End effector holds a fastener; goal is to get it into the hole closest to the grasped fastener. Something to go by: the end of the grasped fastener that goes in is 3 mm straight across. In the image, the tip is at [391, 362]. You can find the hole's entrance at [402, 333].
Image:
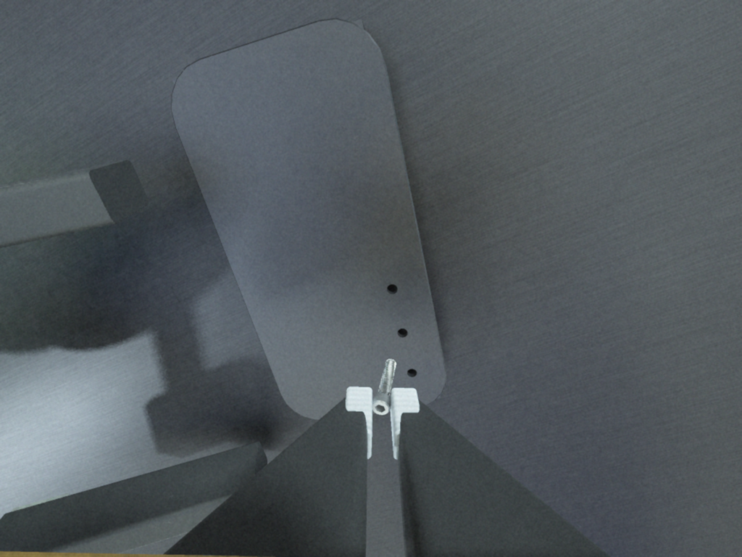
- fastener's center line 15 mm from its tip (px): [381, 403]
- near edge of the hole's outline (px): [402, 328]
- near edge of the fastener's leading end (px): [391, 358]
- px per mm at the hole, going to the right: 3.2
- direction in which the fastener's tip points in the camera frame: [0.20, -0.44, 0.88]
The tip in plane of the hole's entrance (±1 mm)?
no
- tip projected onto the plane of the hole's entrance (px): [392, 338]
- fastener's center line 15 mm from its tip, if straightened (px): [388, 399]
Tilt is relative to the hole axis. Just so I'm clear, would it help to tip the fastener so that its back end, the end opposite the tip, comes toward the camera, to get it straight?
Yes
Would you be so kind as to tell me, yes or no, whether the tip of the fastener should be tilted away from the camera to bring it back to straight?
Yes
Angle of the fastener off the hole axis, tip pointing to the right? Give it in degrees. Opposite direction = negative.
6
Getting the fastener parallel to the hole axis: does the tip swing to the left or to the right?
left
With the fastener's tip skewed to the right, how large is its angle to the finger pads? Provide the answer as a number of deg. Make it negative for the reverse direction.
11
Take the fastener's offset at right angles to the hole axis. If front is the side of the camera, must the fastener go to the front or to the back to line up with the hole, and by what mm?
To the front, 2.3 mm.
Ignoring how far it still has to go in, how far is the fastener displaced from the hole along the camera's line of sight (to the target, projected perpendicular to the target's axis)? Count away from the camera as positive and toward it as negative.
+2.3 mm
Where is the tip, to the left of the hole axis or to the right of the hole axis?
left
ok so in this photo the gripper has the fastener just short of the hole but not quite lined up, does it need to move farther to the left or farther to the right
farther to the right
